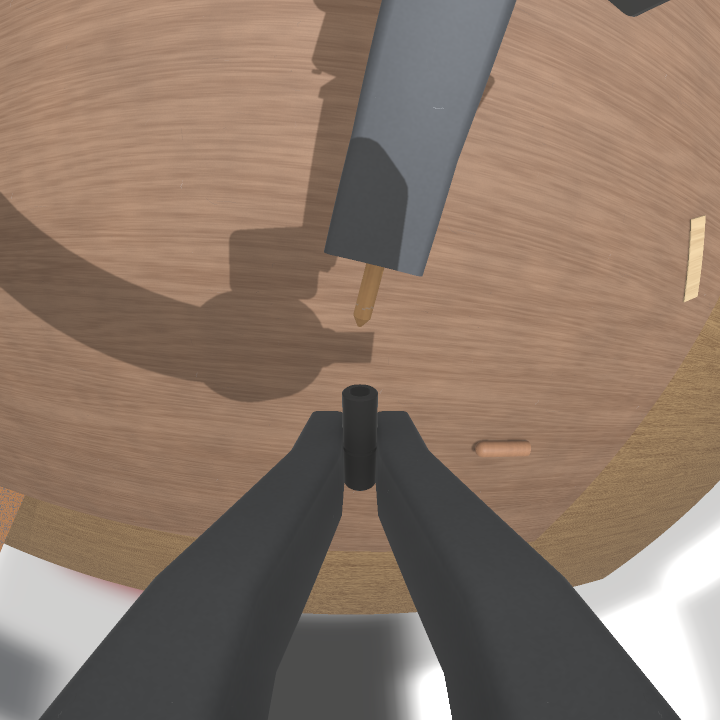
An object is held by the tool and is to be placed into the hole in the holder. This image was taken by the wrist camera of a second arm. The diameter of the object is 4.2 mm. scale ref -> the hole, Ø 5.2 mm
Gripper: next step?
Swing the object's back end 14 deg left and 4 deg away from the camera, pivoting on its tip. Move the object 4.2 mm toward the camera. Then push it straight in.
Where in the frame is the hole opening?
(360, 391)
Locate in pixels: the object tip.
(359, 326)
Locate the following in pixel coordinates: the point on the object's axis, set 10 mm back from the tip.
(369, 286)
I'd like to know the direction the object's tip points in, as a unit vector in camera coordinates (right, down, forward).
[-0.24, 0.87, 0.43]
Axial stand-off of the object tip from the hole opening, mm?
15.2 mm
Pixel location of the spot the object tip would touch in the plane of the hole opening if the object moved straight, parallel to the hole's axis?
(359, 383)
